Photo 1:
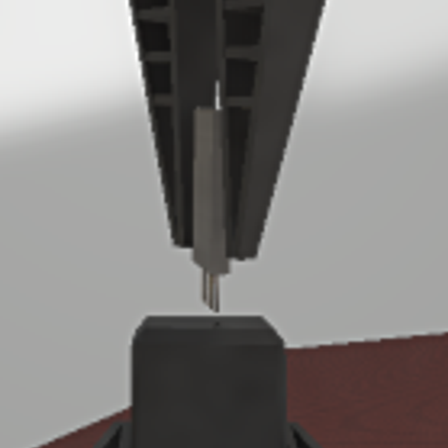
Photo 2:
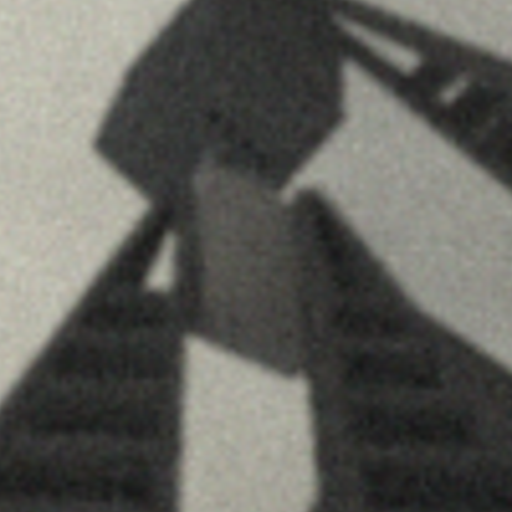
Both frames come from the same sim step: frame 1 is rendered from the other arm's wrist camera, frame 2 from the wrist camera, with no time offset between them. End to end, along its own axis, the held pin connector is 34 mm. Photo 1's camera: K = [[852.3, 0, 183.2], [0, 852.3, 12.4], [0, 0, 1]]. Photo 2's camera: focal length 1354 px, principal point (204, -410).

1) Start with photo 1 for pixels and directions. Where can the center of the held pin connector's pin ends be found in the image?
(209, 306)
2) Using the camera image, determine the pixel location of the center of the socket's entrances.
(216, 323)
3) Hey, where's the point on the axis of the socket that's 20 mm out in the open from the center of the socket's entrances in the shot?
(216, 205)
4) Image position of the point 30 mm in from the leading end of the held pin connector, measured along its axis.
(212, 132)
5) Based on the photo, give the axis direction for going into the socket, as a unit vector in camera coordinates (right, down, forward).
[-0.01, 0.97, -0.23]
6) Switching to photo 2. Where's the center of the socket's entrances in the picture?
(238, 139)
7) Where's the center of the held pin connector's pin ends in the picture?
(238, 165)
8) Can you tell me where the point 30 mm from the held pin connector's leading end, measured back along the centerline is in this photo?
(247, 319)
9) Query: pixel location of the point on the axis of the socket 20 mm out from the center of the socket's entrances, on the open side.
(222, 214)
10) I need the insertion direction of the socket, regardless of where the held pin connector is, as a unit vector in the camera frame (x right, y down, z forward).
[0.11, 0.00, 0.99]
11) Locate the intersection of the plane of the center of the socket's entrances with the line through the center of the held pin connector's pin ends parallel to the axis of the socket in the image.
(240, 155)
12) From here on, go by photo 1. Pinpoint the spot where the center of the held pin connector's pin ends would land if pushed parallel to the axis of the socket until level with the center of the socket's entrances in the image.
(209, 324)
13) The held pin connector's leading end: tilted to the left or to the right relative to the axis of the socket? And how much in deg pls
left, 1.0°
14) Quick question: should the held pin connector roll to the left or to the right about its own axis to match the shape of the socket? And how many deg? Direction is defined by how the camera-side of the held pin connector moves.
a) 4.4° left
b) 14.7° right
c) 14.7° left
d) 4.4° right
c
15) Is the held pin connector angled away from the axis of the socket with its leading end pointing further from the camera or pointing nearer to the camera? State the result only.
further
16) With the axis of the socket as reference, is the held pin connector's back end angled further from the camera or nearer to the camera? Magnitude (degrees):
nearer, 7.8°
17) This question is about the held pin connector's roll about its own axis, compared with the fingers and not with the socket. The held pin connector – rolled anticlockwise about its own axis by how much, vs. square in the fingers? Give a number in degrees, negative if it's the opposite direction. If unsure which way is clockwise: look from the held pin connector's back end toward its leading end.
-23.9
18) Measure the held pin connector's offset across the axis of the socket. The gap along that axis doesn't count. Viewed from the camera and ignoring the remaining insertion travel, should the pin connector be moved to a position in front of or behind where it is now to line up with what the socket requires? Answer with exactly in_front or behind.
behind
